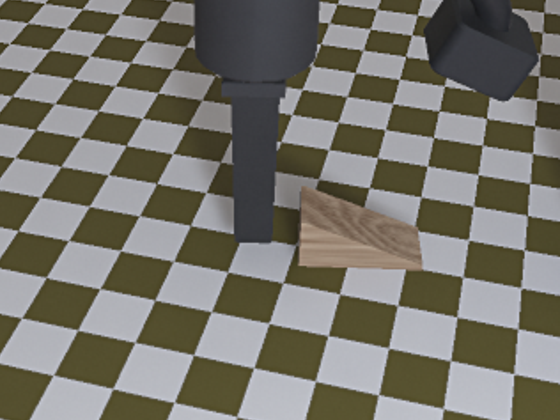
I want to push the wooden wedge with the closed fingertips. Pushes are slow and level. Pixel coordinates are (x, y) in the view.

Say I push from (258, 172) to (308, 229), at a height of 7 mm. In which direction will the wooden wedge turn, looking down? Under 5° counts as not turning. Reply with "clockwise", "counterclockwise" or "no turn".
counterclockwise
